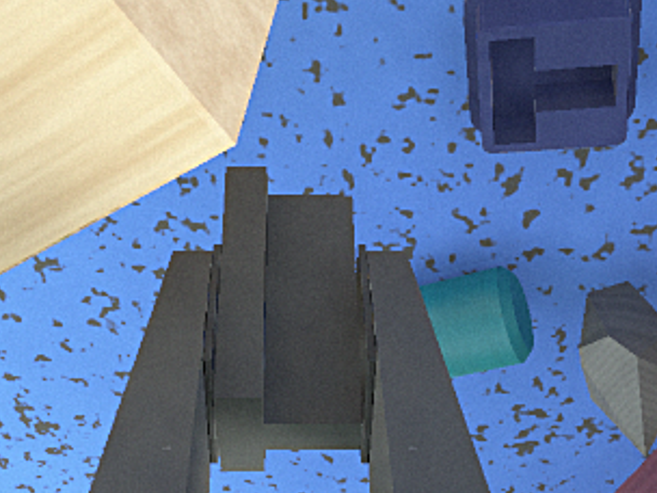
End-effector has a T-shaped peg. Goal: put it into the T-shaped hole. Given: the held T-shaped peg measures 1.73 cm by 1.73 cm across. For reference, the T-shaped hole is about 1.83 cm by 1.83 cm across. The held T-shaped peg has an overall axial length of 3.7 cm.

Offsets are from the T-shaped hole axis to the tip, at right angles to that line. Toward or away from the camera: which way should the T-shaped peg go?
Toward the camera
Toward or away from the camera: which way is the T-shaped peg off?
Away from the camera
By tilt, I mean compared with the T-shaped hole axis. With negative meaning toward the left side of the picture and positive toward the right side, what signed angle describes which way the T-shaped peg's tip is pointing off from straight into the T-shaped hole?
-7.2°
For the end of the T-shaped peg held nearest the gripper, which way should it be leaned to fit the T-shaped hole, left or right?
left
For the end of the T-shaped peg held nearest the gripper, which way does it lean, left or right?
right
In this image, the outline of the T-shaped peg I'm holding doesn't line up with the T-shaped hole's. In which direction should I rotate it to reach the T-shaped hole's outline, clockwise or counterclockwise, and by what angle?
Counterclockwise, 10.7°.
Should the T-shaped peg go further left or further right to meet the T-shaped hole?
right
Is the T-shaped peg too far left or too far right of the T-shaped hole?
left
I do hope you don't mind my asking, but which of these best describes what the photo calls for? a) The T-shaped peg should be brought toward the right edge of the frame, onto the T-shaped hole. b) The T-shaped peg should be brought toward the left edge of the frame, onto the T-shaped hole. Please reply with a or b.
a
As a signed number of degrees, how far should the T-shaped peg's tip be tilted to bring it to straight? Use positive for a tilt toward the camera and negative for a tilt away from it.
-9.2°
